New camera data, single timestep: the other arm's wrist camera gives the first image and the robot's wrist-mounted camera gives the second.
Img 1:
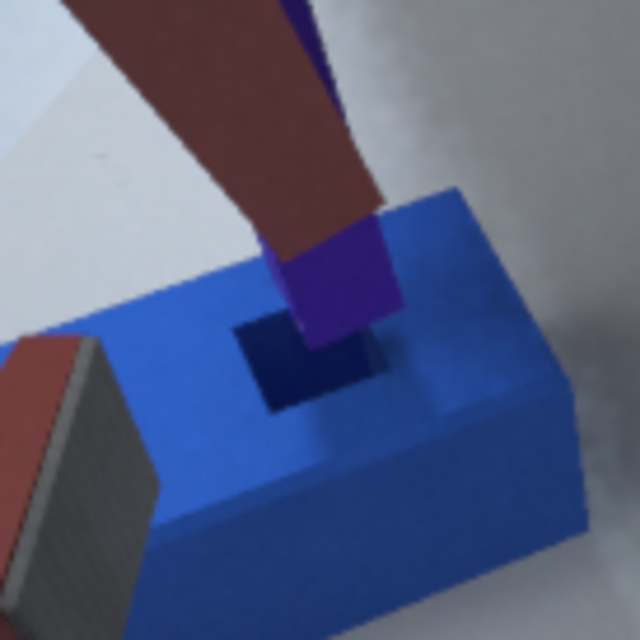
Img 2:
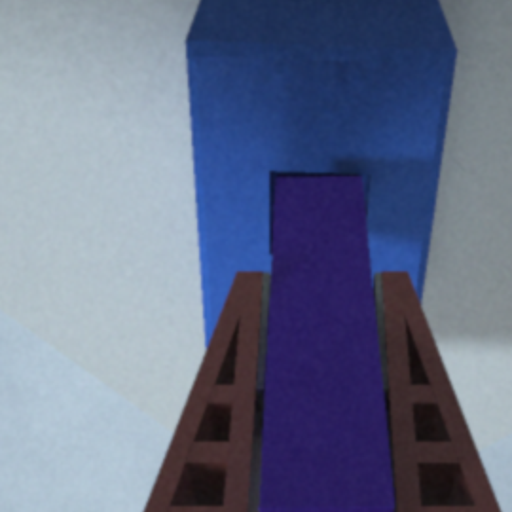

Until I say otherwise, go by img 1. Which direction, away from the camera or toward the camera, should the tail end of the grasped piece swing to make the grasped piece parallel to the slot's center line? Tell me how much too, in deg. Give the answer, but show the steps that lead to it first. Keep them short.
Tip at (339, 295)
10 mm back along its center line: (324, 252)
If it were straight, that would be at (327, 250)
The difference has a component of 1.1 px toward the camera
At about 5.05 px/mm, that's 1.1 / 5.05 = 0.2 mm
Its tail end leans asin(0.2 / 10) = 1° that way, so its tip points away from the camera
Final answer: 1 degree away

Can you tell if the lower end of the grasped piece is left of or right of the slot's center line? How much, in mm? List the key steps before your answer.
Tip at (339, 295), slot at (310, 348)
Gap along the axis ≈ 8.8 mm
Pushed straight in, it lands at (349, 333)
Its miss has a component of 41.7 px right
Scale that way ≈ 6.76 px/mm
Offset = 41.7 / 6.76 = 6.2 mm
Final answer: 6.2 mm right

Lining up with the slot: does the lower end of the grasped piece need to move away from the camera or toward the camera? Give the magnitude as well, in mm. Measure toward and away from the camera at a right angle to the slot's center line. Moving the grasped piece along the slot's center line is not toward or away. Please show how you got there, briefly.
Img 1: tip at (339, 295), slot at (310, 348)
Img 2: tip at (319, 211), slot at (318, 216)
Let g be the gap along the axis, d the offset away from img 1's camera, and s the offset to the right in img 1
s ≈ 6.2 mm
In img 1 it looks 6.4 mm out along the axis: 0.66 g + 0.75 d - 0.01 s = 6.4
In img 2 it looks 0.1 mm across the axis (right is positive): -0.99 d + 0.17 s = 0.1
Solving: g = 8.7 mm, d = 1.0 mm
Final answer: 1.0 mm toward

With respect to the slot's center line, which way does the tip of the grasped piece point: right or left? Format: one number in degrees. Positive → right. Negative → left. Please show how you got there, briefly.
Tip at (339, 295)
10 mm back along its center line: (324, 252)
If it were straight, that would be at (327, 250)
The difference has a component of 3.8 px left
At about 7.09 px/mm, that's 3.8 / 7.09 = 0.5 mm
Its tail end leans asin(0.5 / 10) = 3° that way, so its tip points right
Final answer: 3
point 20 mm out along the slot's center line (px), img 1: (284, 259)
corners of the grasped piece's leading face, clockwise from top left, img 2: (275, 176), (362, 175), (359, 244), (278, 245)
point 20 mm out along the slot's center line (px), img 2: (318, 276)
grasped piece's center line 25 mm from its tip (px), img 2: (321, 302)
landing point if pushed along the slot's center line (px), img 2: (319, 187)
